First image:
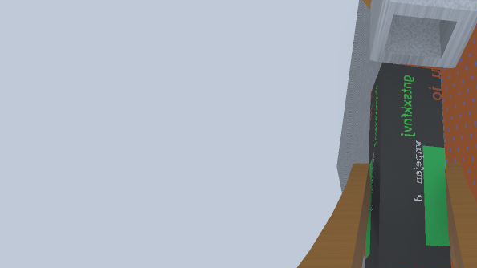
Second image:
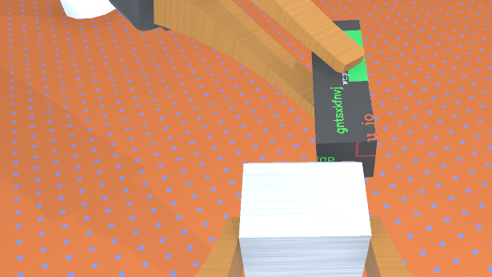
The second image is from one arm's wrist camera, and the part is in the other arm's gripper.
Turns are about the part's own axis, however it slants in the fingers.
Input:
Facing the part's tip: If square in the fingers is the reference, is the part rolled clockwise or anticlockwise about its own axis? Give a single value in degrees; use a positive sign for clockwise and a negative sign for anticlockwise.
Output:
-14.5
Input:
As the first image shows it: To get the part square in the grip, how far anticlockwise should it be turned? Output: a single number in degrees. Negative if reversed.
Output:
14.5
